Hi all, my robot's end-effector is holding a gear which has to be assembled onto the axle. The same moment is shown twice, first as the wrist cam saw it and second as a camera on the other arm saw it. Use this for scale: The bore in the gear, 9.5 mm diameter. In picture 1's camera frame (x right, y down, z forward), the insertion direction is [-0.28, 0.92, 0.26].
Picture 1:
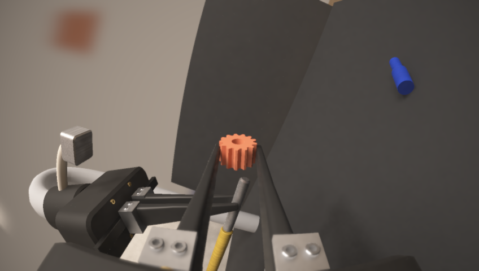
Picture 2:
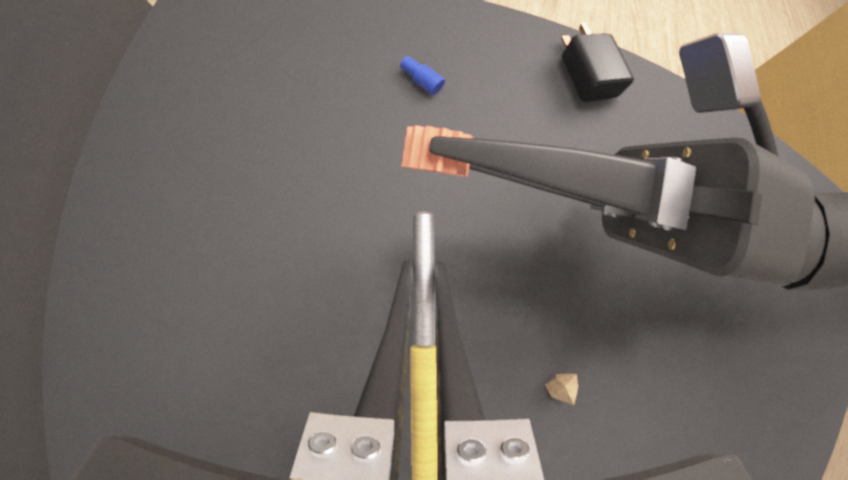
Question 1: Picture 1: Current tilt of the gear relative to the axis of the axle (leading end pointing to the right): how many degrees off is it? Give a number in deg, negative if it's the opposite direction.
13
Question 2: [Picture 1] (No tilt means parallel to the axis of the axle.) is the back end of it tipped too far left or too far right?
left
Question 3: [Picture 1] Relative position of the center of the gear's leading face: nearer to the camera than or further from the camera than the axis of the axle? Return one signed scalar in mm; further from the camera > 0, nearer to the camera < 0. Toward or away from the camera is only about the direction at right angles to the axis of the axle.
-5
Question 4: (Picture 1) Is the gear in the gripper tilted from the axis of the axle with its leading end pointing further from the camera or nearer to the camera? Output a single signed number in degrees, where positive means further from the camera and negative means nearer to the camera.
10
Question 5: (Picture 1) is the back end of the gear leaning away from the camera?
no
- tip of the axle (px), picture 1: (245, 179)
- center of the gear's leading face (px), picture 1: (237, 160)
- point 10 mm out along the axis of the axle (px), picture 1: (249, 168)
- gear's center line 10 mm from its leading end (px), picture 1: (237, 148)
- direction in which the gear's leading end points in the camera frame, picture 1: [-0.04, 0.91, 0.41]
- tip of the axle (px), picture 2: (423, 212)
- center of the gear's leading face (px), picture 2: (434, 171)
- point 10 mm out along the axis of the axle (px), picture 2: (423, 189)
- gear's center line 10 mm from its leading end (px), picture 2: (438, 147)
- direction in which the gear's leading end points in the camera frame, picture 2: [-0.15, 0.98, 0.16]
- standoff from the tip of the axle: 15 mm
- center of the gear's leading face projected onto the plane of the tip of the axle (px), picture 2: (434, 208)
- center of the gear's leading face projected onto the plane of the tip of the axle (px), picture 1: (231, 177)
